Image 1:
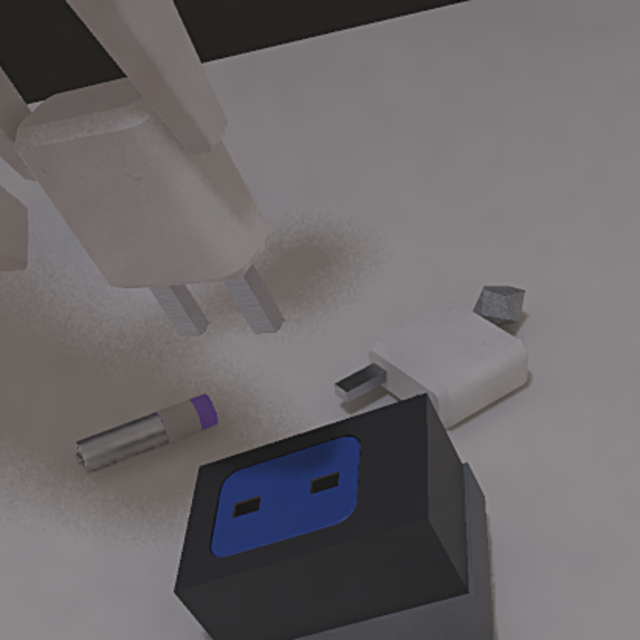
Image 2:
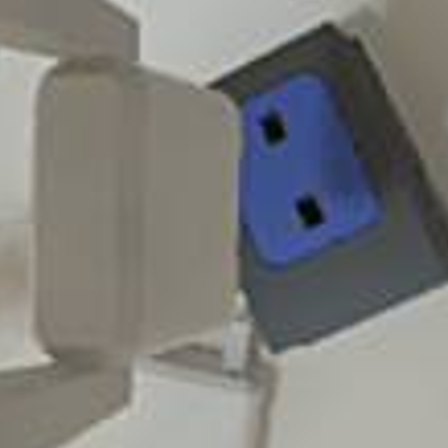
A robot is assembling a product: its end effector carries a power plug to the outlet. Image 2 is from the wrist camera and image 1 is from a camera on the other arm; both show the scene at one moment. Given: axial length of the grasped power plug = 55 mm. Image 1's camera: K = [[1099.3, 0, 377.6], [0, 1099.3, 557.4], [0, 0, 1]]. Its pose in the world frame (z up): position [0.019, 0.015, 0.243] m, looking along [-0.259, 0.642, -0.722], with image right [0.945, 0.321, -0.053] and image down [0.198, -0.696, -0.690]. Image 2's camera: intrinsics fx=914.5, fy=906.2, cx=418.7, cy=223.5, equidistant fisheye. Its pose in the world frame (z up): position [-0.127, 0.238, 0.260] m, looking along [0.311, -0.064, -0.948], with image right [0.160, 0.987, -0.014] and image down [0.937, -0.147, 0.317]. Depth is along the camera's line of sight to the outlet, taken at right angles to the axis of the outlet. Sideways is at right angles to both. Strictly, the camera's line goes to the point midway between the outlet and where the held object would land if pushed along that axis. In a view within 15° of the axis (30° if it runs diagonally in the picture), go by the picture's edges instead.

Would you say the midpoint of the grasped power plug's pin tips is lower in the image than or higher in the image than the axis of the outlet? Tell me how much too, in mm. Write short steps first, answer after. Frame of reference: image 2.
Tip at (232, 214), outlet at (291, 169)
Gap along the axis ≈ 48.9 mm
Pushed straight in, it lands at (309, 215)
Its miss has a component of 44.5 px toward the bottom of the picture
Scale that way ≈ 4.25 px/mm
Offset = 44.5 / 4.25 = 10.5 mm
So: lower, 10.5 mm
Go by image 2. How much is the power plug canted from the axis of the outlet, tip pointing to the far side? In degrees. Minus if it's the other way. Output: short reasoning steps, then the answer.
If it were straight, the power plug would be seen about 21° from end-on
It's seen about 21° from end-on
Its tail end leans 21 - 21 = 0°
So: 0
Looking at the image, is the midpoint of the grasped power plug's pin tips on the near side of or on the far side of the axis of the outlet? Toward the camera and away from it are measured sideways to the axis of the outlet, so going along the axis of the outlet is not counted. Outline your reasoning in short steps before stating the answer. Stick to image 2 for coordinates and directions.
Image 2: tip at (232, 214), outlet at (291, 169)
Image 1: tip at (232, 330), outlet at (285, 494)
Let g be the gap along the axis, d the offset away from image 2's camera, and s the offset downward in image 2
s ≈ 10.5 mm
In image 2 it looks 9.0 mm out along the axis: 0.31 g + 0.95 d - 0.07 s = 9.0
In image 1 it looks 36.3 mm out along the axis: 0.81 g - 0.31 d - 0.49 s = 36.3
Solving: g = 49.0 mm, d = -5.7 mm
So: near side
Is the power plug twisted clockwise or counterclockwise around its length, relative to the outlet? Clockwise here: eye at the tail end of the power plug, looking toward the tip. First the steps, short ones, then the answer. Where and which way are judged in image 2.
Across its tip, its midline runs from (231, 291) to (234, 137)
Matched to the outlet, that would run from (263, 285) to (202, 145)
So it's rolled about 26° clockwise
So: clockwise
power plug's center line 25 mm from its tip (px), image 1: (173, 235)
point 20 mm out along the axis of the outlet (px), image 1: (247, 438)
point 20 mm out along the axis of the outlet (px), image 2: (262, 164)
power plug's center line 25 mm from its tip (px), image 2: (174, 213)
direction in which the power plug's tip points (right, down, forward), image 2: [0.17, 0.00, 0.99]
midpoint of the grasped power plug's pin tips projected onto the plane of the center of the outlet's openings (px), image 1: (327, 483)
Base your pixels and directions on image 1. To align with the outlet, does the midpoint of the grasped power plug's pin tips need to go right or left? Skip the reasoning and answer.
left
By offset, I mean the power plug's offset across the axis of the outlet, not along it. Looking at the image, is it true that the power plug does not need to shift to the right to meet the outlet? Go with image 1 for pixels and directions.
Yes
